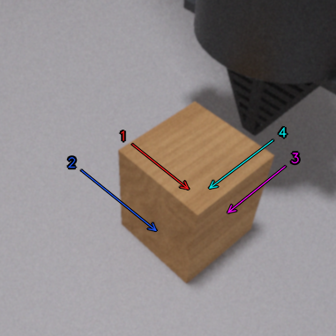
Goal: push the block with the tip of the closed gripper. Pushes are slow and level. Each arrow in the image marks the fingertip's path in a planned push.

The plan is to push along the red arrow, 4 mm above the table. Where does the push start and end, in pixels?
From (132, 144) to (188, 188)

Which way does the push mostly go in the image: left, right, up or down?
right

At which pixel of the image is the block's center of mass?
(190, 193)

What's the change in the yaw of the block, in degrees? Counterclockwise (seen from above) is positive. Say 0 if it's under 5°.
-43
